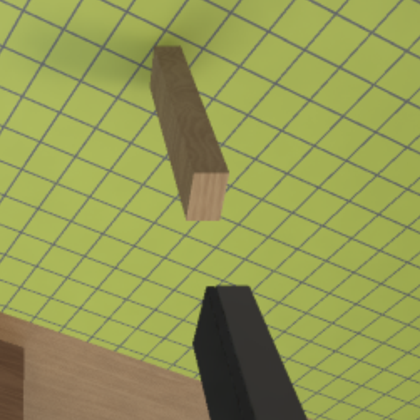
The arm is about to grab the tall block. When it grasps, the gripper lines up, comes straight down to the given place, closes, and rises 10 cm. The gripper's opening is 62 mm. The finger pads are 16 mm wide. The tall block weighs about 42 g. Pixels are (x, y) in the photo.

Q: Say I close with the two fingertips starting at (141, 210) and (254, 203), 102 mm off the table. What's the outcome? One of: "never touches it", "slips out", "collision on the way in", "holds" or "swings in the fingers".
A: never touches it
